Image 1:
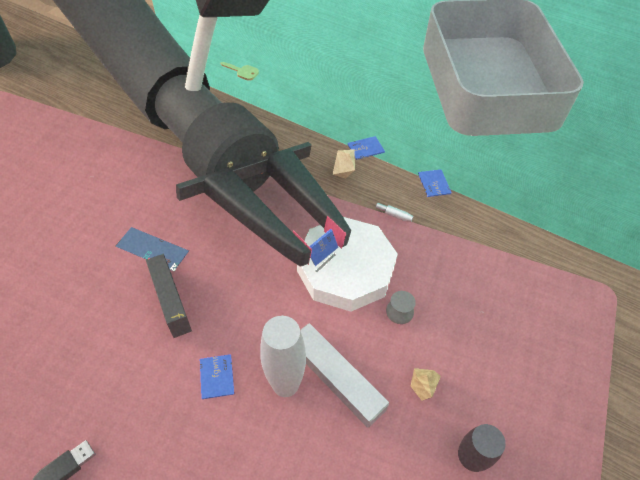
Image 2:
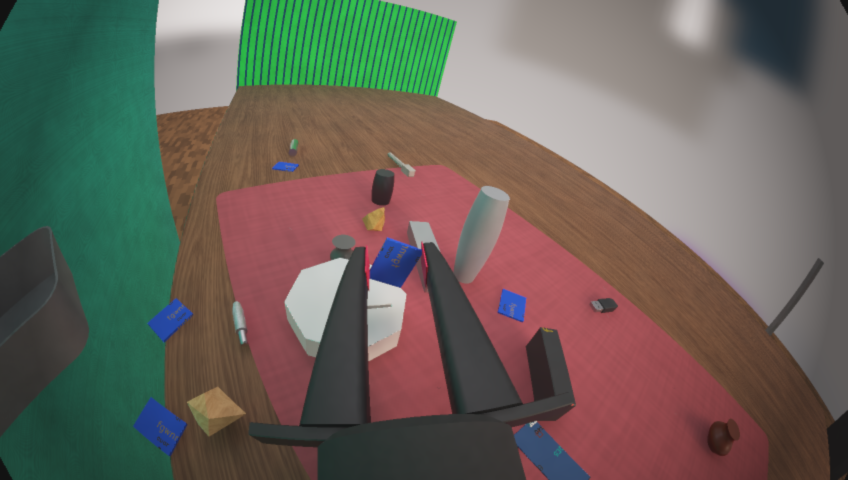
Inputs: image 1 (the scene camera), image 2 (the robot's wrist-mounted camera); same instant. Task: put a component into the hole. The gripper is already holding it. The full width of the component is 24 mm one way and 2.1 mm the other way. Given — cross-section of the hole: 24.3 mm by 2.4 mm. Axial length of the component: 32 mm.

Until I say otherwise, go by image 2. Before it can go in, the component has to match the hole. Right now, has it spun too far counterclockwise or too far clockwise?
clockwise

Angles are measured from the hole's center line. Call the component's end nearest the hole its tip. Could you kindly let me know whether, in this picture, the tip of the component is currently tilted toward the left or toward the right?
The tip is tilted toward the left.

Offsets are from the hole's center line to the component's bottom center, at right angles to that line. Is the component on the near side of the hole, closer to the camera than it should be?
No

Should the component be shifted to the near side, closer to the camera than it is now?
Yes

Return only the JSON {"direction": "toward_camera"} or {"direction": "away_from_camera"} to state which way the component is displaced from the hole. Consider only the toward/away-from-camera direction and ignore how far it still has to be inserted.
{"direction": "away_from_camera"}

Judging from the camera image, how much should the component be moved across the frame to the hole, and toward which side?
3.4 mm toward the left

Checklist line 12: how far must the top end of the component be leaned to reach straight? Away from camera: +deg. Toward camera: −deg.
-5°
